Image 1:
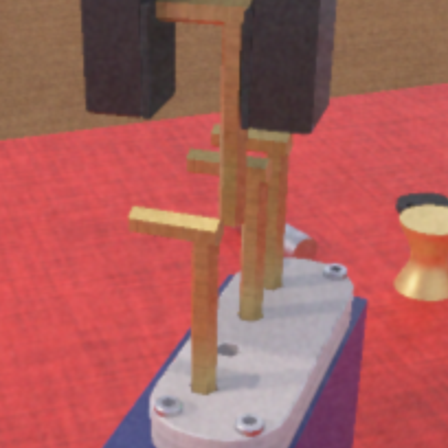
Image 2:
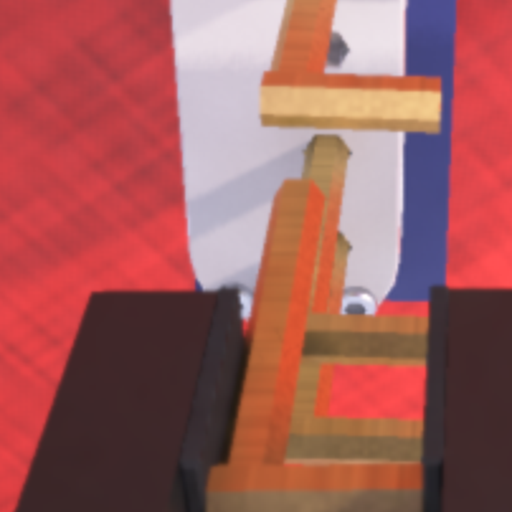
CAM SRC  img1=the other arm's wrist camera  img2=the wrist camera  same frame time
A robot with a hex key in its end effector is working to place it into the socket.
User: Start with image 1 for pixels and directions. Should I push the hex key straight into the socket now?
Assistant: No. Roll the hex key 3° clockwise, as seen from its back end. Then guide it straight in.
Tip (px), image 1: [231, 222]
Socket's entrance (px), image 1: [228, 349]
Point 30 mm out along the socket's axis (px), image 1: [231, 215]
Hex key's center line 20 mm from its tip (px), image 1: [234, 121]
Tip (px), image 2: [300, 195]
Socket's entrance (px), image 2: [326, 50]
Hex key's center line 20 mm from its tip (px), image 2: [275, 328]
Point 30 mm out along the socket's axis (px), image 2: [298, 203]
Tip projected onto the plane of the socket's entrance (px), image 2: [326, 50]
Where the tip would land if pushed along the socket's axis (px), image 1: [228, 349]
